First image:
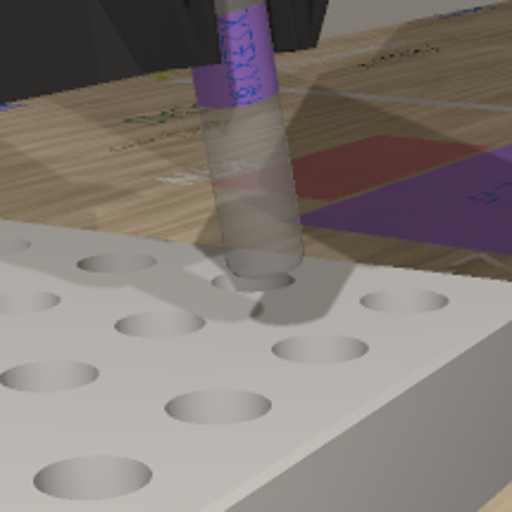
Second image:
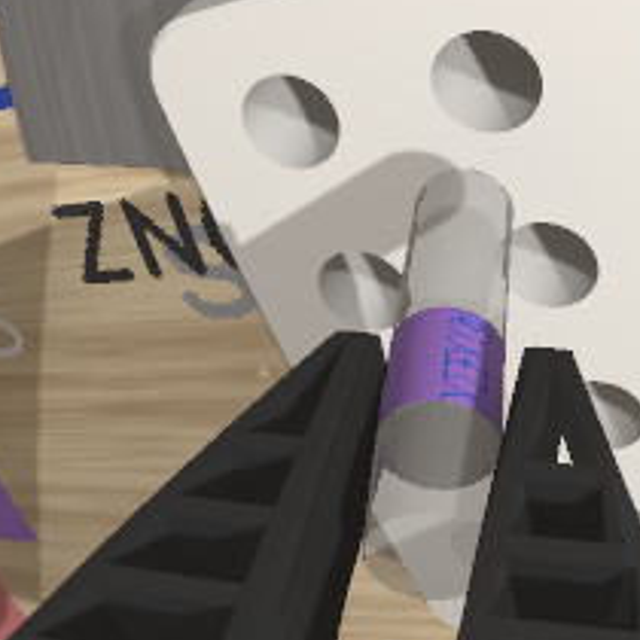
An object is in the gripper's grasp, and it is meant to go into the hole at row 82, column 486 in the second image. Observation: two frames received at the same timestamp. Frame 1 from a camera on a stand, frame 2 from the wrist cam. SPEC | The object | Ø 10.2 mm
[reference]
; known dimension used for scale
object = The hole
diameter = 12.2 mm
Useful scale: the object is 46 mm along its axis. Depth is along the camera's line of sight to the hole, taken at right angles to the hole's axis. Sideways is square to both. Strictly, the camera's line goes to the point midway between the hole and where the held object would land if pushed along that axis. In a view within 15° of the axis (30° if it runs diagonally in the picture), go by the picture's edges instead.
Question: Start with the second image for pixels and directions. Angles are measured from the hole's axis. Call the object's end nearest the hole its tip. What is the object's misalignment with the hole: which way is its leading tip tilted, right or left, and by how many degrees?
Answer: Left, 10 degrees
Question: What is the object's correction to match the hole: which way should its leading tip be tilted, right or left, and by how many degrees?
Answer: Right, 10 degrees
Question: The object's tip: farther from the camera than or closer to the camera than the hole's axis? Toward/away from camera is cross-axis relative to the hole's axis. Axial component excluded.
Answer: farther
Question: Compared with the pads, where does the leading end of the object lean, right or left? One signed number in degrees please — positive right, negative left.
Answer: -11
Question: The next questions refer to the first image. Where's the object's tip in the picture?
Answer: (266, 264)
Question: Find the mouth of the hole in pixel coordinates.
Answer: (319, 348)
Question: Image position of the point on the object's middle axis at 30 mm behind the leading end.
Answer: (228, 39)
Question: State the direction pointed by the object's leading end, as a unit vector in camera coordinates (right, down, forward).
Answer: [0.17, 0.91, 0.37]
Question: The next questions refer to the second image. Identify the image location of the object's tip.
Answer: (464, 206)
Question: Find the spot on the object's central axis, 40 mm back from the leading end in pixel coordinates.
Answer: (434, 498)
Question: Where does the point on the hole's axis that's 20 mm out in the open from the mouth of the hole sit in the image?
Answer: (432, 184)
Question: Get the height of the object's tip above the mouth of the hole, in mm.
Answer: 9.3 mm
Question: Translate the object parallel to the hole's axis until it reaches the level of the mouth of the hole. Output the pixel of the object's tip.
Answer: (486, 159)
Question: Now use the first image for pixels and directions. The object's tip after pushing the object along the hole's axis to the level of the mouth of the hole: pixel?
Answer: (268, 333)
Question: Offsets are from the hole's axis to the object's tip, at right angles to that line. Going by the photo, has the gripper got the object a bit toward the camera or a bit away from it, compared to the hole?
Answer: A bit away from the camera, 7.0 mm.
